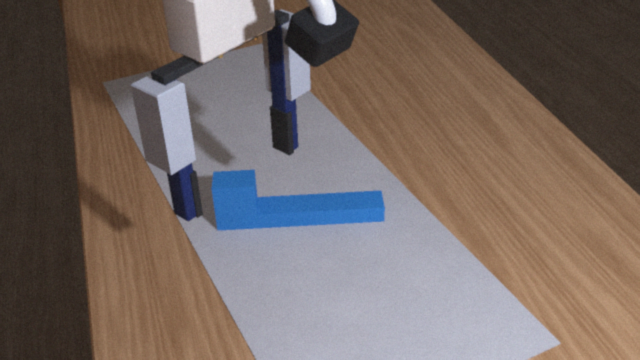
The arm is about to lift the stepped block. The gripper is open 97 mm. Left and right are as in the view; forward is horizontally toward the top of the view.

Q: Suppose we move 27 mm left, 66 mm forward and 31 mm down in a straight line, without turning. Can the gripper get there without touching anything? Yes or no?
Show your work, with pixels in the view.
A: Path of the gripper's tip: (239, 179) to (219, 162)
Height above the table: 86 mm to 55 mm
Nothing is in the way.
Answer: Yes
